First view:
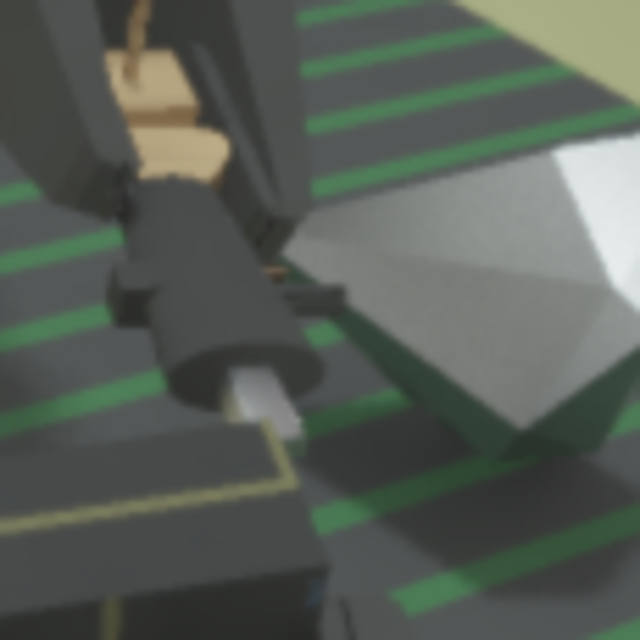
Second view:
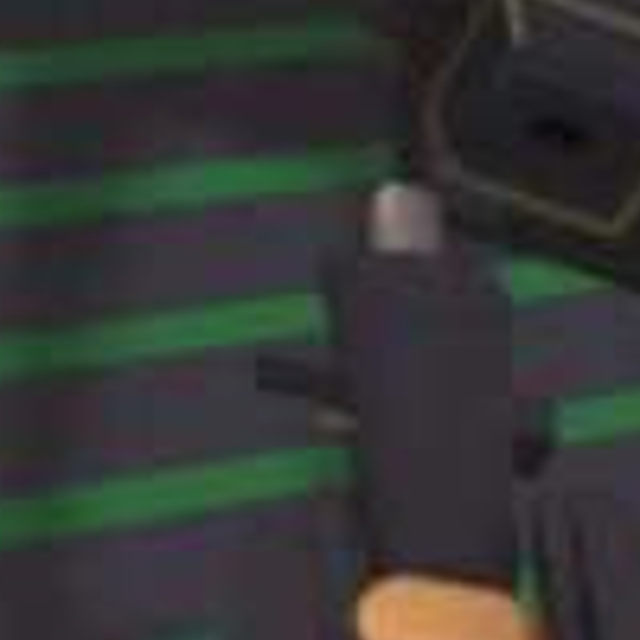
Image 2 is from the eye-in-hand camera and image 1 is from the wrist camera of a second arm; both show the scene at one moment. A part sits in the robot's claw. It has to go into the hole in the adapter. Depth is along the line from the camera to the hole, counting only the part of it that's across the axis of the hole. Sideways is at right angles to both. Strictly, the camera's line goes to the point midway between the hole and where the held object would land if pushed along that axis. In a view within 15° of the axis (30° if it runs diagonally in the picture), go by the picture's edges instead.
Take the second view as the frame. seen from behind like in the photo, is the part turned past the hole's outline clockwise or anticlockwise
anticlockwise
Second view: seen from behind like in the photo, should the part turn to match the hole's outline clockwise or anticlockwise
clockwise
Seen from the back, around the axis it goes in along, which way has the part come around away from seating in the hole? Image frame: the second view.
Counterclockwise
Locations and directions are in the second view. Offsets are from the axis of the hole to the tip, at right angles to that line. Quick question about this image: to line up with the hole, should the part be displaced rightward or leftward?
It should be displaced rightward.
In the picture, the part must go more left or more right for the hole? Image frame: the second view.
More right
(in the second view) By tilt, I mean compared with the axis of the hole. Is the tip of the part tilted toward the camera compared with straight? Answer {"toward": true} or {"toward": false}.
{"toward": true}
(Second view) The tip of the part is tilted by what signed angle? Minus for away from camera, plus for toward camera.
+3°
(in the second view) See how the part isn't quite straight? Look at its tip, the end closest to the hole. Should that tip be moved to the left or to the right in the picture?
Left
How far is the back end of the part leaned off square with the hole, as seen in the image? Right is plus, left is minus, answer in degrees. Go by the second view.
-2°
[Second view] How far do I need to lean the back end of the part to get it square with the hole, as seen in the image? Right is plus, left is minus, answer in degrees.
2°
